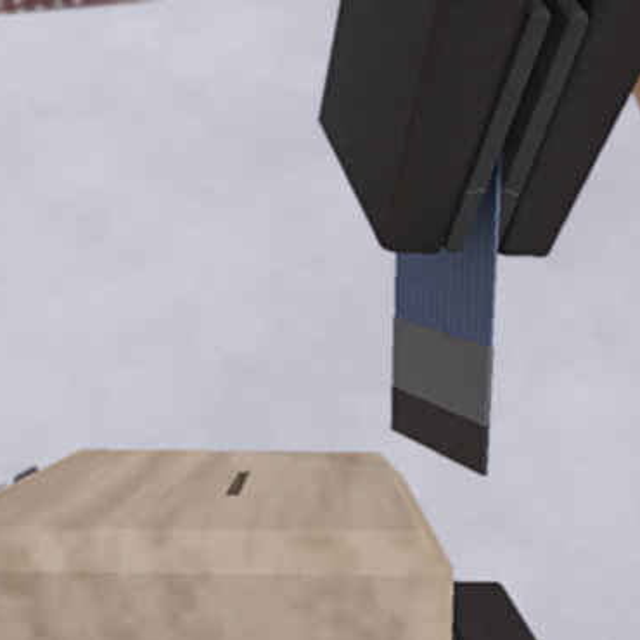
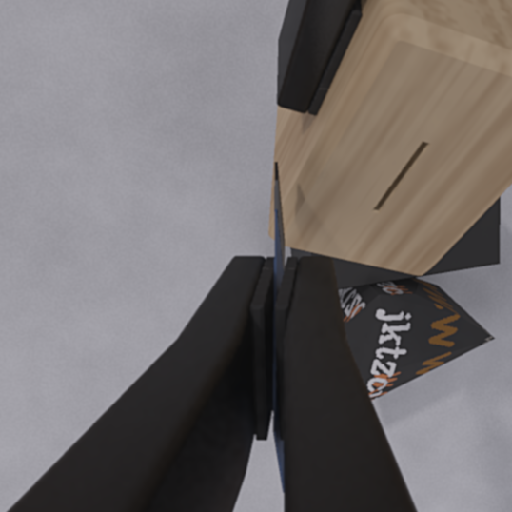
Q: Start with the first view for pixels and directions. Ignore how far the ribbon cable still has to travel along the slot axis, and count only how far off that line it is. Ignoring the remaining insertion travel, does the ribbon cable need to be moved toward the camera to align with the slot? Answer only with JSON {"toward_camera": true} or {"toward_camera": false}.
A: {"toward_camera": true}
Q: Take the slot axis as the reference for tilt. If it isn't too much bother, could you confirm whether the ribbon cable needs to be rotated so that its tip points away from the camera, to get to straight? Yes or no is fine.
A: No
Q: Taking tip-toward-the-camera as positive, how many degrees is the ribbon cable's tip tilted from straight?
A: -8 degrees
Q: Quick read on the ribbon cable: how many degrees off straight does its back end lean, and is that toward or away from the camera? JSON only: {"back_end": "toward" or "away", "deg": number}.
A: {"back_end": "toward", "deg": 8}
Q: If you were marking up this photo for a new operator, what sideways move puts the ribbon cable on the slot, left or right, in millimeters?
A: Left, 15.7 mm
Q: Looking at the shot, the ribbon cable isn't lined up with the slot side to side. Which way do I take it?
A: Left
